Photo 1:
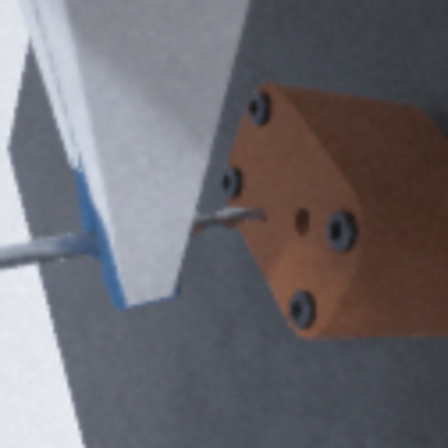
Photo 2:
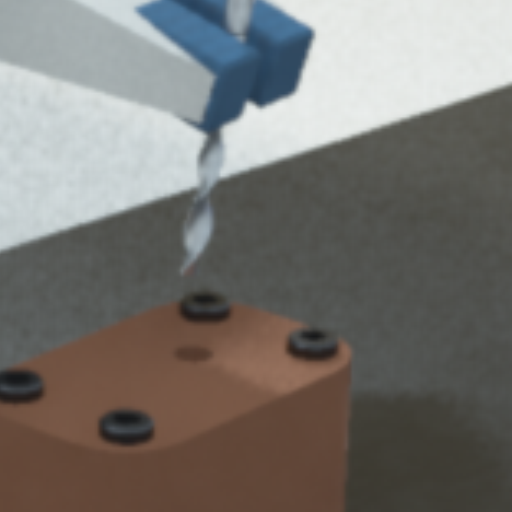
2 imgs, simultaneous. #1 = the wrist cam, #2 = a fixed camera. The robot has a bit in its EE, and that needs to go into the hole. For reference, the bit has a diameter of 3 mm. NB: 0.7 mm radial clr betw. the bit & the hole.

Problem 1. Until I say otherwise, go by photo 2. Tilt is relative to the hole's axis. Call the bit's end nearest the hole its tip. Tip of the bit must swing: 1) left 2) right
2
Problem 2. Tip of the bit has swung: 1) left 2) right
1
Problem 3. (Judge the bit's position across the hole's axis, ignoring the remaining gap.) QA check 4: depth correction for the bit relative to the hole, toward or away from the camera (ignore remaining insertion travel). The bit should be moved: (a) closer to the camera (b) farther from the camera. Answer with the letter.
a
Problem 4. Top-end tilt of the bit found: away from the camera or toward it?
The top end is tilted 13° away from the camera.
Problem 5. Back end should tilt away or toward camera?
toward
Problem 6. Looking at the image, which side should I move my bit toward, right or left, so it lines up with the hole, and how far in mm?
Right, 0.7 mm
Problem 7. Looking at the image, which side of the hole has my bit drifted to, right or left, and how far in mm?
Left, 0.7 mm
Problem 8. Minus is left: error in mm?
-0.7 mm
